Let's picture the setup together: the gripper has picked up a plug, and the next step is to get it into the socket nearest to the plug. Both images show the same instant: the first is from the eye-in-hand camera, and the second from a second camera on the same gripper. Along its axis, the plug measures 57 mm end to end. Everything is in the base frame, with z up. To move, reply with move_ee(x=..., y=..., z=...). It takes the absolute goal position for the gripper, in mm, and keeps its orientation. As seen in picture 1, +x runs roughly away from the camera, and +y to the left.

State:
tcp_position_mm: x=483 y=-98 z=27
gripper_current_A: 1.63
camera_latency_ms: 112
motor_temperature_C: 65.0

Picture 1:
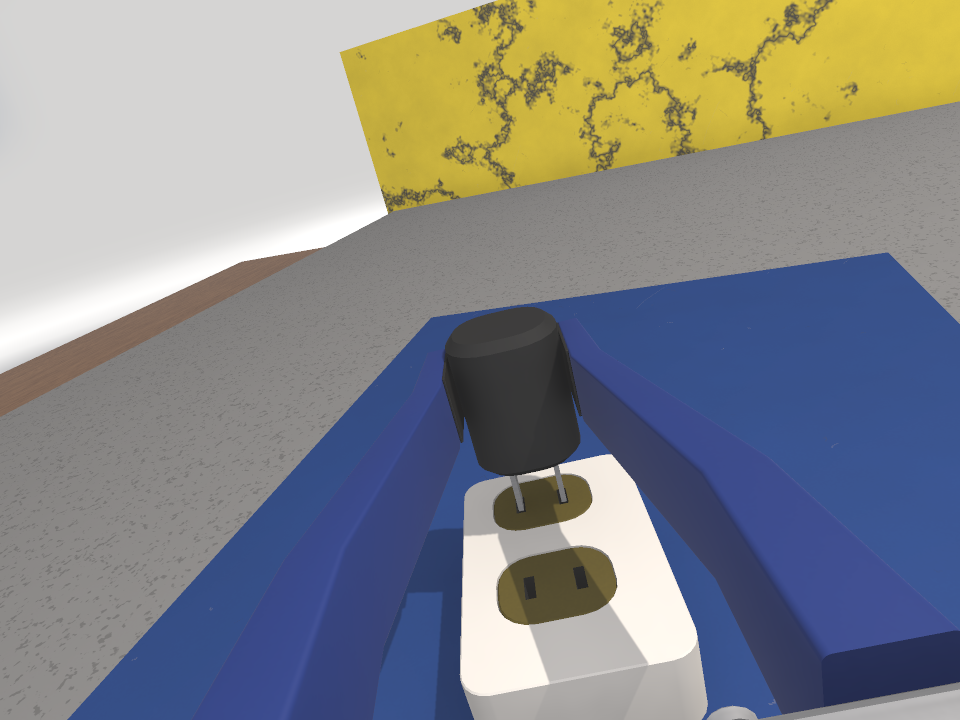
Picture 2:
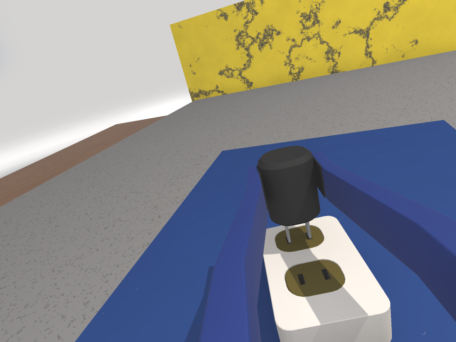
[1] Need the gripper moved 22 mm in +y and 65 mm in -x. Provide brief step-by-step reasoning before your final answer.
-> Now at x=483 y=-98 z=27
Move by x=-65 y=22 z=0
x: 483 - 65 = 418
y: -98 + 22 = -76
z: 27 + 0 = 27
So: move_ee(x=418, y=-76, z=27)

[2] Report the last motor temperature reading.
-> 65.0 C

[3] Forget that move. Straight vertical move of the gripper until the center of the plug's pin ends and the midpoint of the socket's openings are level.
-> move_ee(x=483, y=-98, z=27)
